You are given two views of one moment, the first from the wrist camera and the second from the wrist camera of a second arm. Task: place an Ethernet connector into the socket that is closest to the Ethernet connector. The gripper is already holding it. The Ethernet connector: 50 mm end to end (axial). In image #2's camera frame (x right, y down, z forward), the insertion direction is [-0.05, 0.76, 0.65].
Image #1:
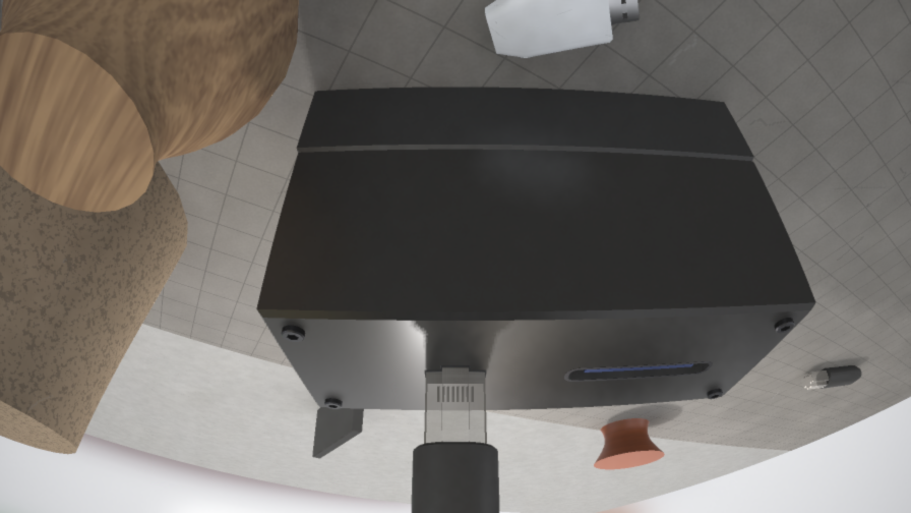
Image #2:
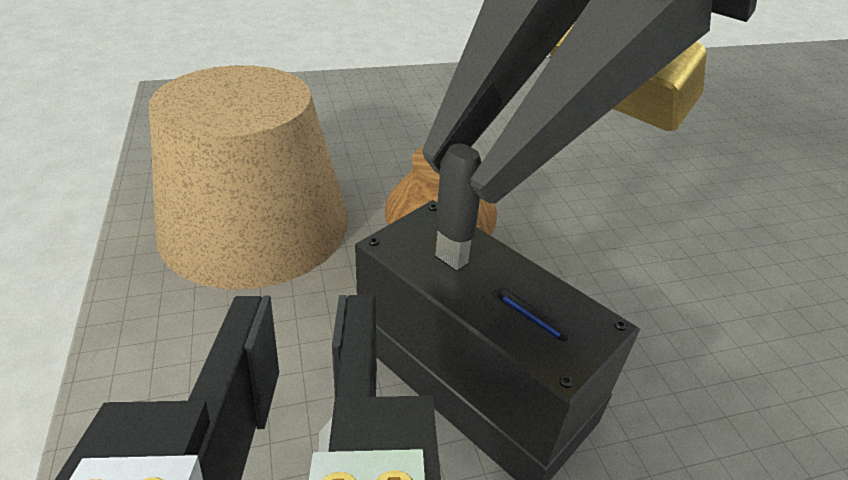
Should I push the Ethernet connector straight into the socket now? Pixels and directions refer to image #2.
Yes. It's lined up and straight, so guide it straight in.
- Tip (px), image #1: [455, 377]
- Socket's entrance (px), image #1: [455, 377]
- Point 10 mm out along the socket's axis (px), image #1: [455, 424]
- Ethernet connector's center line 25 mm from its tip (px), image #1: [455, 500]
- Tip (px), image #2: [451, 259]
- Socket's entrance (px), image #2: [451, 259]
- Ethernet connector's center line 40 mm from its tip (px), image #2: [461, 175]
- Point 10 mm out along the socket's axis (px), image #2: [453, 240]
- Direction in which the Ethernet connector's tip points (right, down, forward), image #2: [-0.05, 0.76, 0.65]
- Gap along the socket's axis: 0.02 cm
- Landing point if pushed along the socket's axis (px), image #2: [451, 259]
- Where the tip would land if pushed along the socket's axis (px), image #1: [455, 377]
